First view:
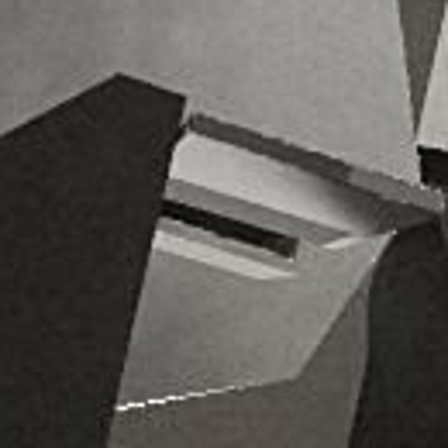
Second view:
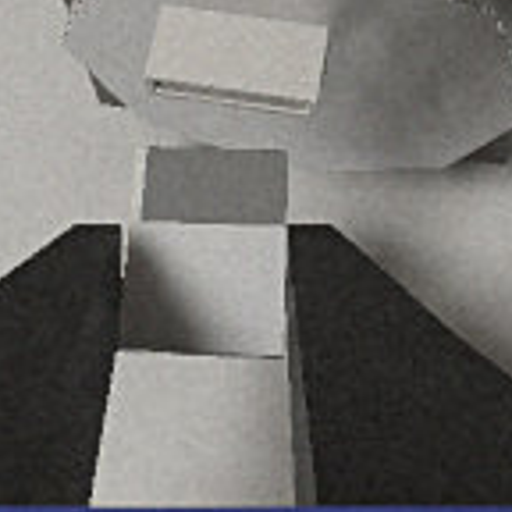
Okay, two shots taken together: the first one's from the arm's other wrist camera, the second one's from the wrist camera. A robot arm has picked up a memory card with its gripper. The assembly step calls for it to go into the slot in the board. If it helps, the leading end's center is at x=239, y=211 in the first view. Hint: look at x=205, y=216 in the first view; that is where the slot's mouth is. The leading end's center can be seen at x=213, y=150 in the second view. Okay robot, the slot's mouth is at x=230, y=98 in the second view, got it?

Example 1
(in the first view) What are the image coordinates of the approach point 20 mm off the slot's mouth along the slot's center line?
x=265, y=199
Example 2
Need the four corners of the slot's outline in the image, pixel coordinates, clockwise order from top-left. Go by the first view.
x=112, y=172, x=297, y=234, x=291, y=258, x=104, y=196
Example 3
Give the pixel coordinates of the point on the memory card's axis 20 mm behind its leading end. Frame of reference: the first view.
x=285, y=185
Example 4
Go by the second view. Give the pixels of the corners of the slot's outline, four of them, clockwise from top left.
x=155, y=82, x=306, y=105, x=306, y=113, x=157, y=91
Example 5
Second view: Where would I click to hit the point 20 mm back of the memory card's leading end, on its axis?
x=205, y=273
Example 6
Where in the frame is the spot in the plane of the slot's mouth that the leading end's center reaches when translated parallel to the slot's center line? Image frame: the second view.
x=224, y=97
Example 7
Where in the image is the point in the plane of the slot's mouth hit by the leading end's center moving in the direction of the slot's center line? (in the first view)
x=212, y=218
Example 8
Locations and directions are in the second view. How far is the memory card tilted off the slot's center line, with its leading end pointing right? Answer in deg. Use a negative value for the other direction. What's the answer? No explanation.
-7
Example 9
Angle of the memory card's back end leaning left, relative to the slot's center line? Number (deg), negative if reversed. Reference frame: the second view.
-7
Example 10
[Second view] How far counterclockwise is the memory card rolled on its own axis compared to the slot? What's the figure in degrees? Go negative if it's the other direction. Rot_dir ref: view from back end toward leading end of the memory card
0
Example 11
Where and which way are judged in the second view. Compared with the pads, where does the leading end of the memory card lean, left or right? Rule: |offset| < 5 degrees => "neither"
neither
